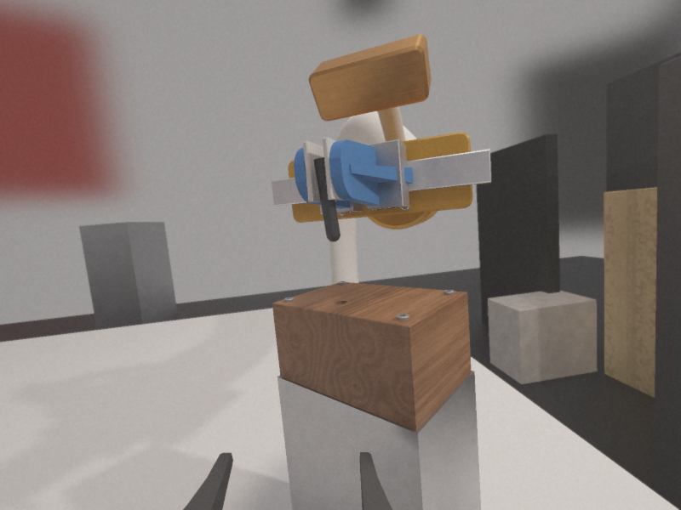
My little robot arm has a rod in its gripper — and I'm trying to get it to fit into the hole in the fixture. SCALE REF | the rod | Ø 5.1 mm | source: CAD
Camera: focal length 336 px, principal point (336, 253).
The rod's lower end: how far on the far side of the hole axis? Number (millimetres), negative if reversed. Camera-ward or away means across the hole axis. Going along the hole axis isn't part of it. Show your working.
Tip at (334, 241), hole at (340, 302)
Gap along the axis ≈ 26.8 mm
Pushed straight in, it lands at (341, 313)
Its miss has a component of 11.0 px to the near side
Scale that way ≈ 0.68 px/mm
Offset = 11.0 / 0.68 = 16.2 mm
Final answer: -16.2
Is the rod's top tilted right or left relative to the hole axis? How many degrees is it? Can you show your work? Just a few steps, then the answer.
Tip at (334, 241)
20 mm back along its center line: (325, 186)
If it were straight, that would be at (329, 186)
The difference has a component of 4.2 px left
At about 2.8 px/mm, that's 4.2 / 2.8 = 1.5 mm
Its top leans asin(1.5 / 20) = 4° that way, so its tip points right
Final answer: 4° left
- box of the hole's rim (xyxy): [334, 300, 347, 304]
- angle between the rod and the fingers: 90°
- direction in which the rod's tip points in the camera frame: [0.16, 0.98, 0.08]
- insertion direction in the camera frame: [0.09, 0.99, 0.11]
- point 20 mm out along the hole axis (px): (336, 255)
